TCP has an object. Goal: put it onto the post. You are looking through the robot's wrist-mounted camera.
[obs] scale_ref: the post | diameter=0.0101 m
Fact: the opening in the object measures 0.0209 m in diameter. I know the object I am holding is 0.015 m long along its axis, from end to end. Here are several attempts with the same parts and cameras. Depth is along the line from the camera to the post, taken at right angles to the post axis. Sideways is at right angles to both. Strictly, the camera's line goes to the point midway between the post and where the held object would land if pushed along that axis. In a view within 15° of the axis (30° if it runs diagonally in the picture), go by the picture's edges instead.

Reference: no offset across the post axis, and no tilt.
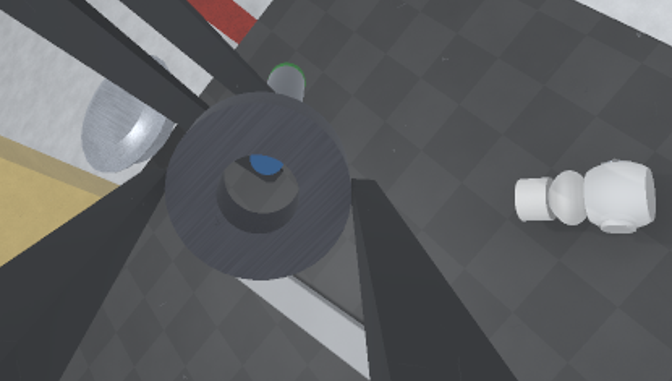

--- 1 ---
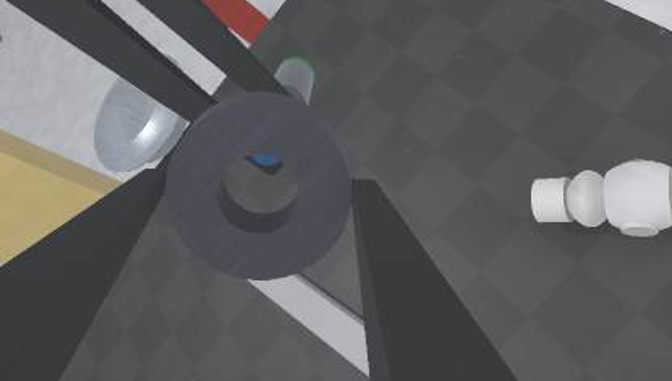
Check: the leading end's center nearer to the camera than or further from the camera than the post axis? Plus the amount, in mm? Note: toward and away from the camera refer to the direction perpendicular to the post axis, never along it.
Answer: further, 5 mm
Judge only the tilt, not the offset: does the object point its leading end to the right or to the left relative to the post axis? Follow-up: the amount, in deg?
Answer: left, 2°
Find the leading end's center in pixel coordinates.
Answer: (262, 177)
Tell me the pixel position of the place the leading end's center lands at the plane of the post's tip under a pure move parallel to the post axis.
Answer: (266, 166)

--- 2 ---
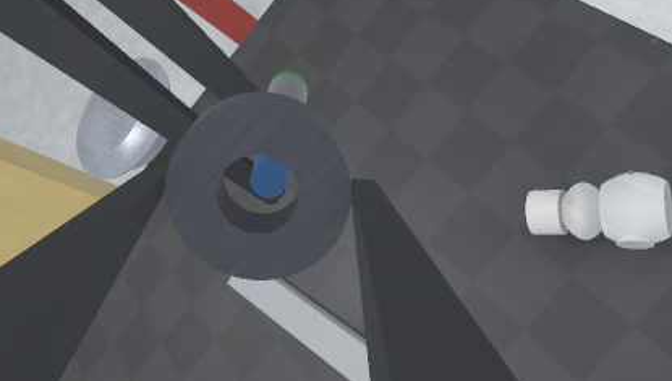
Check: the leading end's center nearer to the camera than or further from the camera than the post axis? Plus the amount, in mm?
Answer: nearer, 1 mm
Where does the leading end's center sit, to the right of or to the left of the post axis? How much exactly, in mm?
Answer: left, 2 mm
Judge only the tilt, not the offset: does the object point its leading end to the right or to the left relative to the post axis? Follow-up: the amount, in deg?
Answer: 0°
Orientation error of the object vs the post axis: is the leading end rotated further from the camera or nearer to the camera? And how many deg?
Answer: 0°
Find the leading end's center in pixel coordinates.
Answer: (262, 177)
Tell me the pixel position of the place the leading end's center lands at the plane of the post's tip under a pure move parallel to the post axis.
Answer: (262, 174)

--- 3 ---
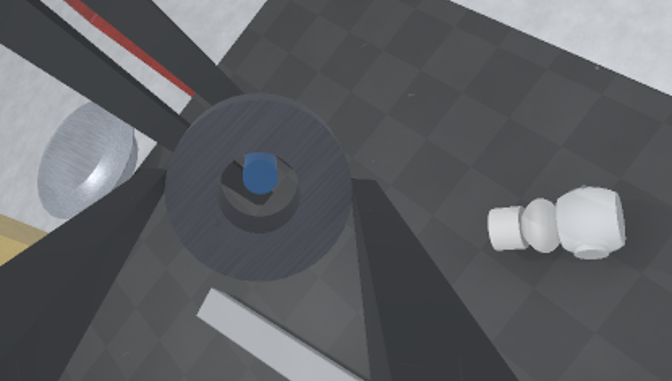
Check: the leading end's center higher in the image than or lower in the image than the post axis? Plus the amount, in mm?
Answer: higher, 2 mm
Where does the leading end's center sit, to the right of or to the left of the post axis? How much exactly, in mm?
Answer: 0 mm
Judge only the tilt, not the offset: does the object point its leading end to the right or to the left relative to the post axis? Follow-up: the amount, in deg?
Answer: 0°
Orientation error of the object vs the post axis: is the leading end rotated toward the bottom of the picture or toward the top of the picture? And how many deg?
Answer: 0°
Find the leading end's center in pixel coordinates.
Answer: (259, 179)
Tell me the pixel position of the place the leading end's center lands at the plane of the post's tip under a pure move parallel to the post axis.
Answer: (259, 169)

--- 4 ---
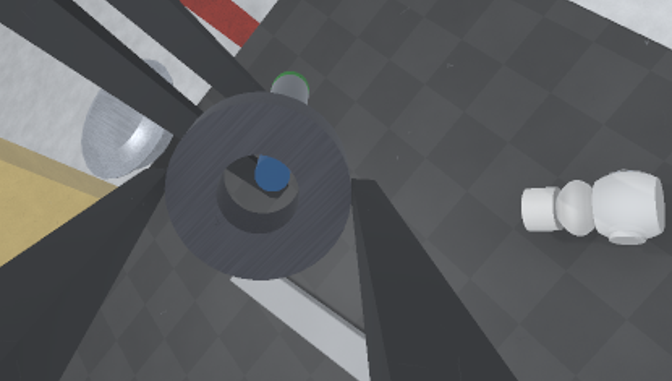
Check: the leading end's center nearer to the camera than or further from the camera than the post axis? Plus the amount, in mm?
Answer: nearer, 2 mm
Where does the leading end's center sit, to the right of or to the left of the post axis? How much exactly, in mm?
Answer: left, 3 mm
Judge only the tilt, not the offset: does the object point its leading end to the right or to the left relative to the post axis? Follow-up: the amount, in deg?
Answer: 0°
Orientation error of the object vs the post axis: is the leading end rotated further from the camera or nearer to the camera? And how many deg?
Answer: 0°
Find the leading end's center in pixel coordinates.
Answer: (262, 177)
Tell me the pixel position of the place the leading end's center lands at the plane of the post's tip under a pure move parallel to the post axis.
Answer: (265, 164)

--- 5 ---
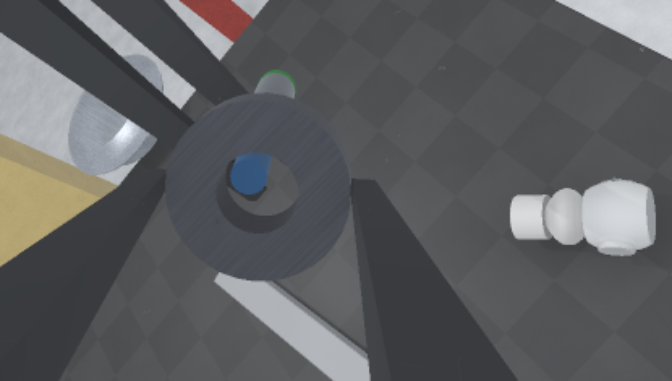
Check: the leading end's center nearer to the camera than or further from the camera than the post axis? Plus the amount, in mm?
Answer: nearer, 2 mm
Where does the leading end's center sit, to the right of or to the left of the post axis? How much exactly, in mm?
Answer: right, 4 mm
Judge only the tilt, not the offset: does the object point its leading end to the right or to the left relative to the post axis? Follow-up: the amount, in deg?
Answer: right, 3°
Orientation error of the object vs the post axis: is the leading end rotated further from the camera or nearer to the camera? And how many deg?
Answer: further, 2°
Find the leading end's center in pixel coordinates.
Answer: (264, 178)
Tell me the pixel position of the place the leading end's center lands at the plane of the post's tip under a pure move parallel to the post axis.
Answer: (265, 174)

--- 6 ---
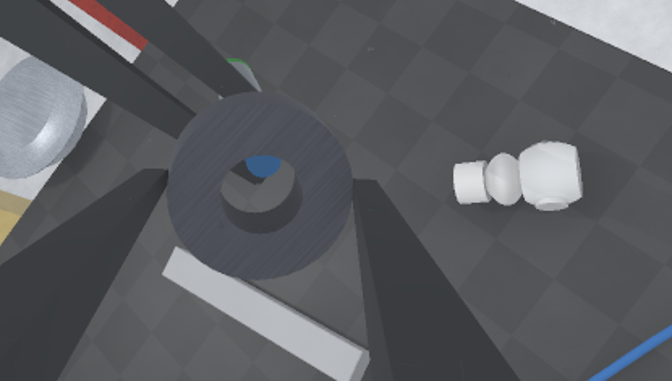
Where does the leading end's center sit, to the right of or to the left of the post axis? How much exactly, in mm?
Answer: left, 3 mm
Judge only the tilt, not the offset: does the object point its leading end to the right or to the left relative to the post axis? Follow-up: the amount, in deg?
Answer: 0°
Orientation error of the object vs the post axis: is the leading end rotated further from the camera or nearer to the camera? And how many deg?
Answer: 0°
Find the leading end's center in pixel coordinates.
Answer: (256, 176)
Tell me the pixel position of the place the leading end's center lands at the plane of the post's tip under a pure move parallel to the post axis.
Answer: (252, 164)

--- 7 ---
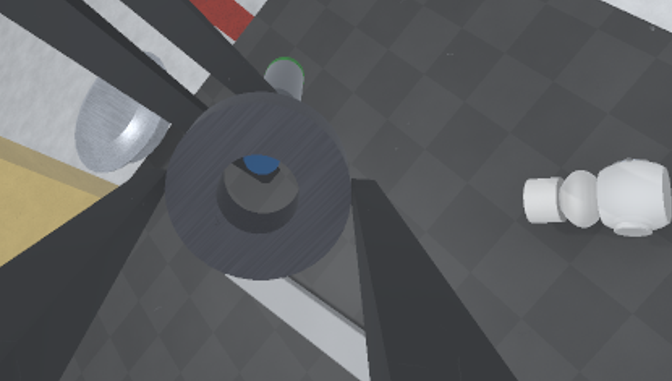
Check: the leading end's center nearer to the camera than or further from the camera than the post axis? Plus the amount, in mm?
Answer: further, 5 mm
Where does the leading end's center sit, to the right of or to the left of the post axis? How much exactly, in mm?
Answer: right, 2 mm
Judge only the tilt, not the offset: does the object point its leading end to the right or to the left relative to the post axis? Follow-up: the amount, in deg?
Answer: 0°
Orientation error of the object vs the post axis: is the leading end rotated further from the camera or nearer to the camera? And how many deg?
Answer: 0°
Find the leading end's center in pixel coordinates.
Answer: (262, 177)
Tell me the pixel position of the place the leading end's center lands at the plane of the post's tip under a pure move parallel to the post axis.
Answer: (263, 174)
